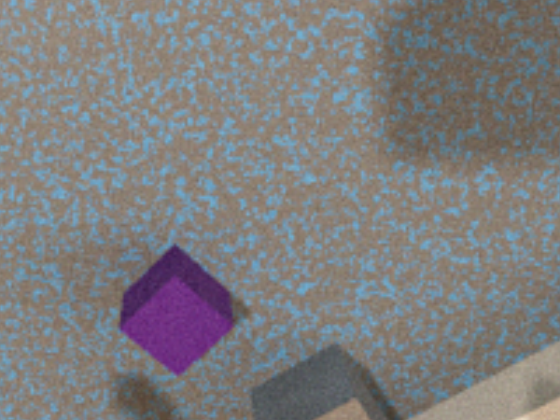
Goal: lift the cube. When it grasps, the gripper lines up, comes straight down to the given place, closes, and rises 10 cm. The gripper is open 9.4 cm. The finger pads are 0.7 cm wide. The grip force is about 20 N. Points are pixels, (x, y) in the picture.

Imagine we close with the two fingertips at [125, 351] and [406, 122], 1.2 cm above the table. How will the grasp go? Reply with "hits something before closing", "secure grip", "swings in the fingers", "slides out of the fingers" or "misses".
secure grip
